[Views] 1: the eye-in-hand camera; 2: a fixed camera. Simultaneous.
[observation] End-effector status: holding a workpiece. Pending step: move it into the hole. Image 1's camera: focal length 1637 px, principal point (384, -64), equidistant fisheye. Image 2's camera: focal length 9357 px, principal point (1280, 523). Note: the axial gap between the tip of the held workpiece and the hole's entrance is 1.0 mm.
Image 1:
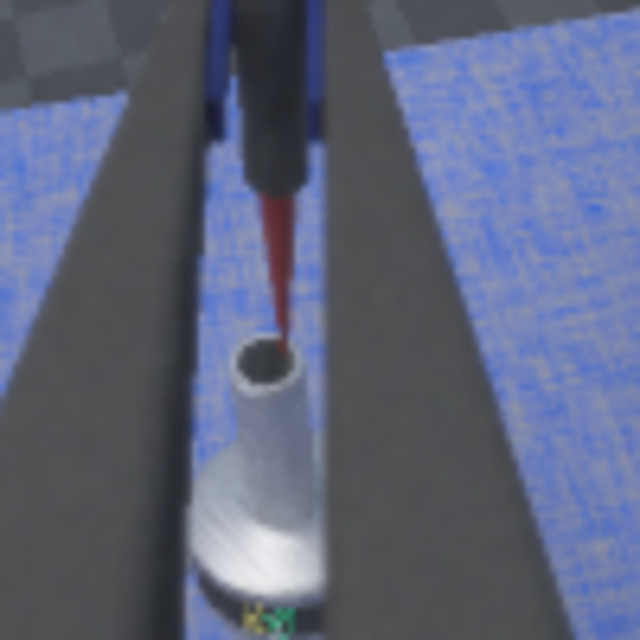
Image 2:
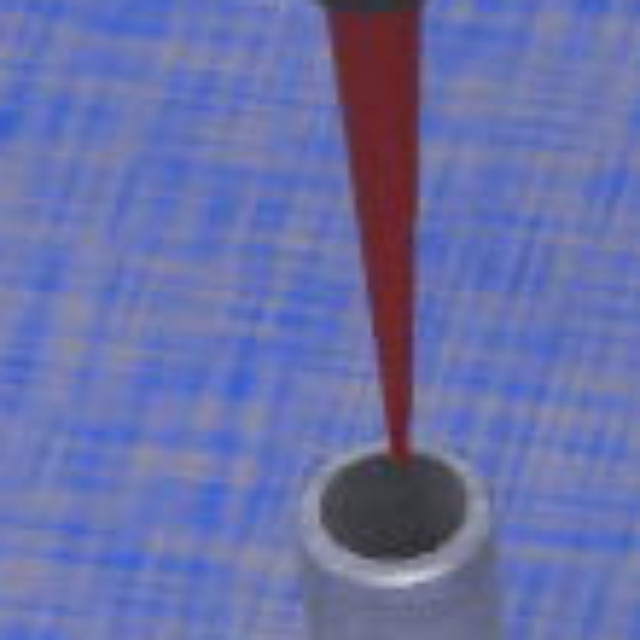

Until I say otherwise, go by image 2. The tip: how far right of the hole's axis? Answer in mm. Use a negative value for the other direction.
0.6

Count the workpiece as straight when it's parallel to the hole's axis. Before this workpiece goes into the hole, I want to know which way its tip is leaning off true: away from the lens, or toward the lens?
Toward the lens

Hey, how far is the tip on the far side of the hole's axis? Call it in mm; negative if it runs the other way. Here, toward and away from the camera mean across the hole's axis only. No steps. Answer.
2.6

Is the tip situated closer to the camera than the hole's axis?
No
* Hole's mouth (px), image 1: (266, 361)
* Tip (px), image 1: (284, 352)
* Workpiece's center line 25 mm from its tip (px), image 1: (279, 232)
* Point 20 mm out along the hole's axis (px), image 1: (254, 268)
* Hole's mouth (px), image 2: (394, 505)
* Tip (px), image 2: (400, 456)
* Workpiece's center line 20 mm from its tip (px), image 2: (384, 187)
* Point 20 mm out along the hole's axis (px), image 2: (373, 247)
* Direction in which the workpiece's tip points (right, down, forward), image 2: [-0.03, 0.70, 0.71]
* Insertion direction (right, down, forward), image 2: [-0.01, 0.67, 0.74]
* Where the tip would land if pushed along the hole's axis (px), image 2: (401, 469)
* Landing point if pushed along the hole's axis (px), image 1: (285, 357)

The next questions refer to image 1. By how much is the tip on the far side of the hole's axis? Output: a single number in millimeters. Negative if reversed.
0.4

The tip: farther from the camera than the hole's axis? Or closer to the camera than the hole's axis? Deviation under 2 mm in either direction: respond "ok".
ok

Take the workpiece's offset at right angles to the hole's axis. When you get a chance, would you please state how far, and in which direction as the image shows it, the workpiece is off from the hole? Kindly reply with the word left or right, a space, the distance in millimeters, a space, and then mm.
right 2.6 mm

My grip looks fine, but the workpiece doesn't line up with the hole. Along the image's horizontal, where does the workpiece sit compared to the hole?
To the right of it.
